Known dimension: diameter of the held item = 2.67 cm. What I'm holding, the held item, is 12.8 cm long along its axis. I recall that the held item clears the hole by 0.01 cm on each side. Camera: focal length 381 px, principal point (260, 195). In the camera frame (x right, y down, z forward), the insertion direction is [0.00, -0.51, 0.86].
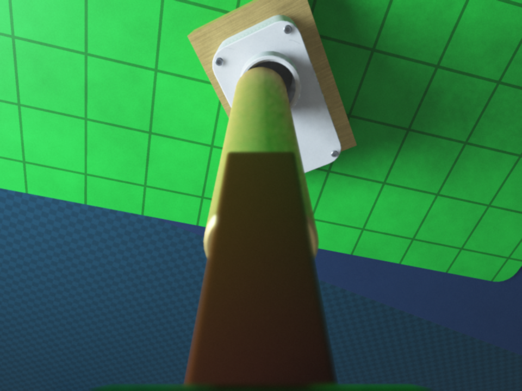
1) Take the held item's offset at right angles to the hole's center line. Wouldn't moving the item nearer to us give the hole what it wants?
Yes
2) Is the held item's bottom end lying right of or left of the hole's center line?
Left
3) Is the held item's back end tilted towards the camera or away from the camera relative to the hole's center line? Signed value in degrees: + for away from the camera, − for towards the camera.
0
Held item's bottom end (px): (260, 93)
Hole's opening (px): (269, 88)
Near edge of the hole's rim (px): (269, 61)
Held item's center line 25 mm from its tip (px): (260, 108)
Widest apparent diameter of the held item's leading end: 51 px
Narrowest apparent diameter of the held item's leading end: 51 px
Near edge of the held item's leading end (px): (259, 67)
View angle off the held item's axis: 16°
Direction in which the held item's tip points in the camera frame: [0.00, -0.51, 0.86]
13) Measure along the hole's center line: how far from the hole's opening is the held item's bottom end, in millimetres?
Hard to tell from nearly end-on: roughly 0 to 6 mm. A side view would settle it.
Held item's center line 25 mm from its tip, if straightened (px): (260, 108)
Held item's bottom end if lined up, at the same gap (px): (270, 89)
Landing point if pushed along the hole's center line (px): (260, 92)
